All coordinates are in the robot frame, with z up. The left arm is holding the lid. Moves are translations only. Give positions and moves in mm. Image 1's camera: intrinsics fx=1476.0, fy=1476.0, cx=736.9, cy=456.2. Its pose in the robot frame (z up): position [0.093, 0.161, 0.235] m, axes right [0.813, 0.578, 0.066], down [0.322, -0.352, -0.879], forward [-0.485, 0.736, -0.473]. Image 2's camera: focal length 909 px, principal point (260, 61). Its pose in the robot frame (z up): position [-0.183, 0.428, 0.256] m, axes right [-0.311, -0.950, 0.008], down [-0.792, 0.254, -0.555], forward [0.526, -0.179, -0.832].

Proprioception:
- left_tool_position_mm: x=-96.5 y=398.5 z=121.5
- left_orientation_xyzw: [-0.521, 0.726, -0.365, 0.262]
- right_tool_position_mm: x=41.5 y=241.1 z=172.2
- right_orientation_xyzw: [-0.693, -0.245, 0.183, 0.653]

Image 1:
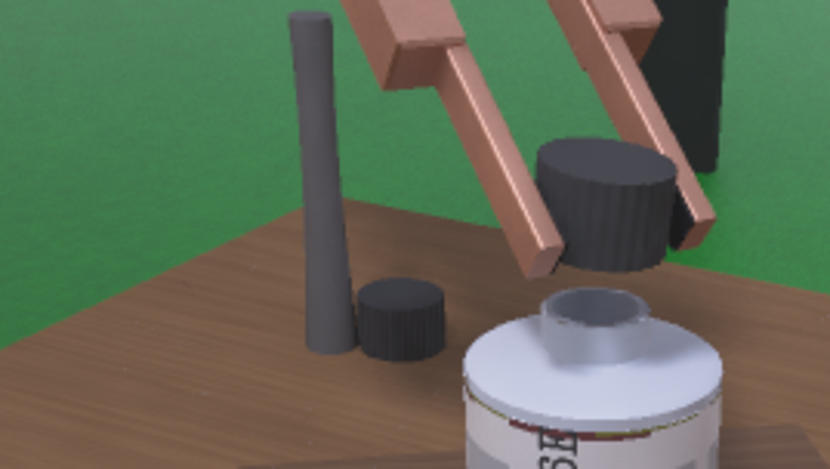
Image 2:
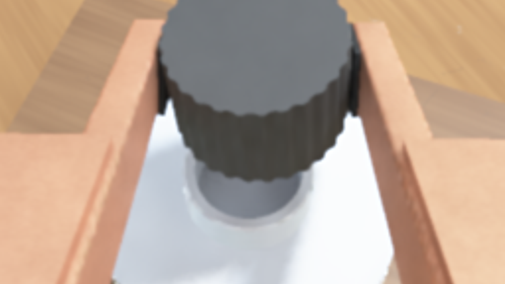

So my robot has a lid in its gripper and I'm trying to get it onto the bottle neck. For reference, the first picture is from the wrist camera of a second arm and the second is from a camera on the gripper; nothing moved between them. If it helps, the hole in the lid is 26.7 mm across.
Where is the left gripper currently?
x=-96.5 y=398.5 z=121.5
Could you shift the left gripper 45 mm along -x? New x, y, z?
x=-141.5 y=398.5 z=121.5
